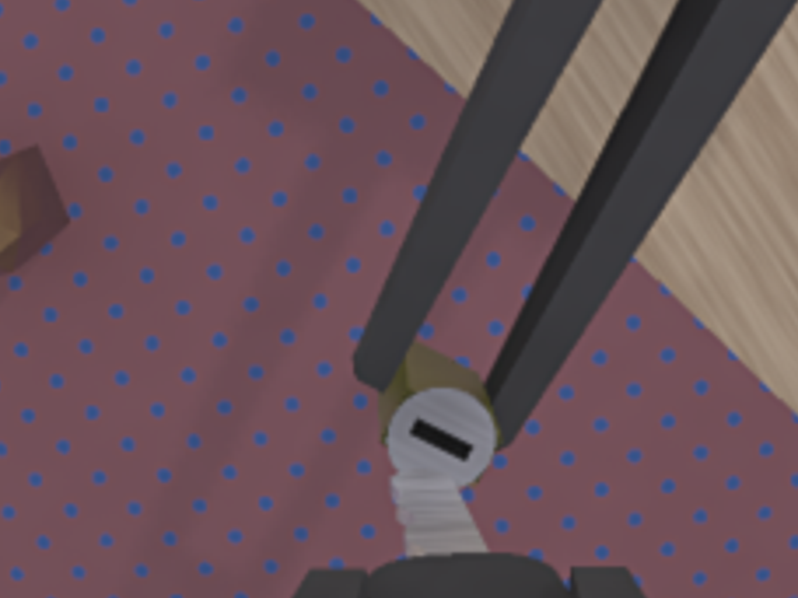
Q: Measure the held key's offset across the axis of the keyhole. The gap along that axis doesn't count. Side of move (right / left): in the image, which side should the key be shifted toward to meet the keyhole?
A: Right
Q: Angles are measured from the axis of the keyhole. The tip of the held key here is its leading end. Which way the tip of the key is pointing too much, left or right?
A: It points too much to the left.
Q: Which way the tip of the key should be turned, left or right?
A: It should be turned to the right.
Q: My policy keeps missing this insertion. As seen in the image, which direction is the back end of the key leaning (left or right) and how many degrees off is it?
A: Right, 5 degrees
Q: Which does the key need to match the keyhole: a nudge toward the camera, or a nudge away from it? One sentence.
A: It needs a nudge toward the camera.
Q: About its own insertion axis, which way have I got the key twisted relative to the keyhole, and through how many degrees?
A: Counterclockwise, through 29 degrees.
